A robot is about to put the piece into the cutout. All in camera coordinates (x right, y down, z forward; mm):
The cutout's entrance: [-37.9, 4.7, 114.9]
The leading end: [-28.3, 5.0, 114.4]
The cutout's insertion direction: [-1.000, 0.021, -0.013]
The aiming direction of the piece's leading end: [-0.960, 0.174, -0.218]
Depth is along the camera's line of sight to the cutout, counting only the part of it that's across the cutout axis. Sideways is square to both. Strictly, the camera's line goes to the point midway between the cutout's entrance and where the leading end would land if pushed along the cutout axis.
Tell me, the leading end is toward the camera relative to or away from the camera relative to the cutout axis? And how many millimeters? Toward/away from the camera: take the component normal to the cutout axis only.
Toward, 0.7 mm
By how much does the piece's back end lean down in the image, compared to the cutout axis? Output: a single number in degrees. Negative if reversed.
-9.3
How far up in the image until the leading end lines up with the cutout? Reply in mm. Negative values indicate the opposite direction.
0.5
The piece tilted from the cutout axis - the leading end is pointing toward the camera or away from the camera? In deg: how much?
Toward, 11.7°
